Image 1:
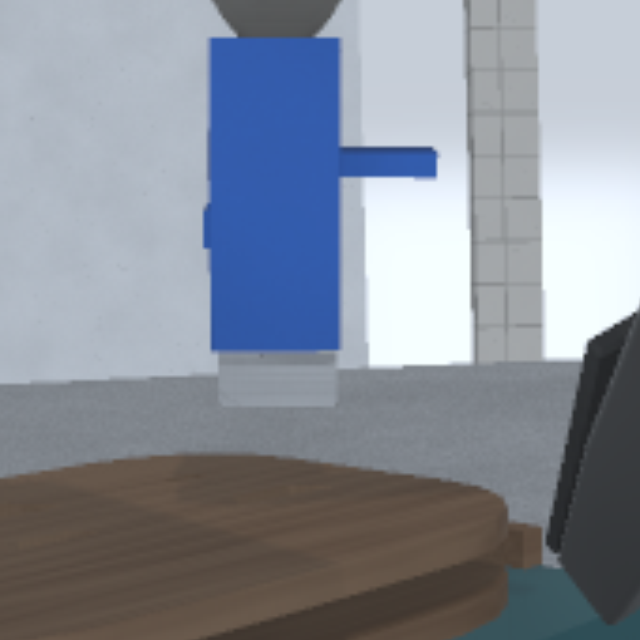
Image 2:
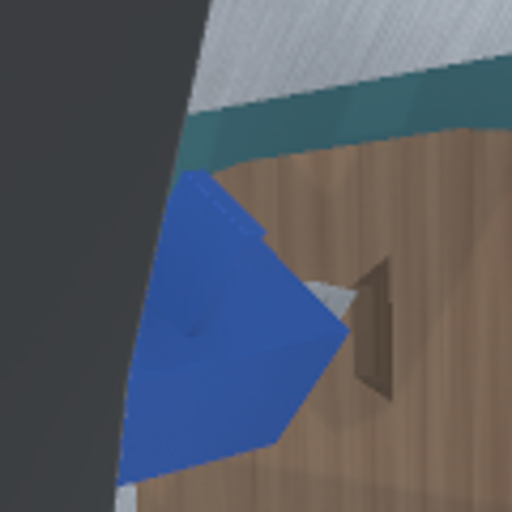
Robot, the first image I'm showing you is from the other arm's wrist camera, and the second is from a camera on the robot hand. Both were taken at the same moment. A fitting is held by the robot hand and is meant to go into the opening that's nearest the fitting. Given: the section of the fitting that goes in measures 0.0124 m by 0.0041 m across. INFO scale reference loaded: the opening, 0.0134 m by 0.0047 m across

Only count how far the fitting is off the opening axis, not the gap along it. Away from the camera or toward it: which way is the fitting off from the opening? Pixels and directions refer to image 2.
toward
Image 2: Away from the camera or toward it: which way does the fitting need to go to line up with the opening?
away
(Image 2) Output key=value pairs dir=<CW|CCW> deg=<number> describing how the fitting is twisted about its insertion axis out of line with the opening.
dir=CW deg=43
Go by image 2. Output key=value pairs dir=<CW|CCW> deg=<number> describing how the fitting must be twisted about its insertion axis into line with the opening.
dir=CCW deg=43
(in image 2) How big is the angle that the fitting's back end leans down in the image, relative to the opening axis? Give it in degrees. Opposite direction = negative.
+5
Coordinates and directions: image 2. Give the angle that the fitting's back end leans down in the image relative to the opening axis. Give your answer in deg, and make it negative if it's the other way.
+5
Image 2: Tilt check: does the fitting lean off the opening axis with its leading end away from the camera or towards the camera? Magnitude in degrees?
away, 7 deg
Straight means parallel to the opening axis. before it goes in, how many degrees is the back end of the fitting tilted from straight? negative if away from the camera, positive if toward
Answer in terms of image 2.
+7°
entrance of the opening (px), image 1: (274, 492)
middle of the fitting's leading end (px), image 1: (278, 401)
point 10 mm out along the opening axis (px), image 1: (270, 401)
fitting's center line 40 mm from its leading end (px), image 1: (277, 20)
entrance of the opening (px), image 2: (372, 330)
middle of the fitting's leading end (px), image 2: (308, 331)
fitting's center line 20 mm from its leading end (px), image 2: (171, 360)
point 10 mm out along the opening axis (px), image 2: (300, 334)
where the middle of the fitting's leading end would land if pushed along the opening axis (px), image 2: (380, 326)
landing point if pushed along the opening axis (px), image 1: (282, 493)
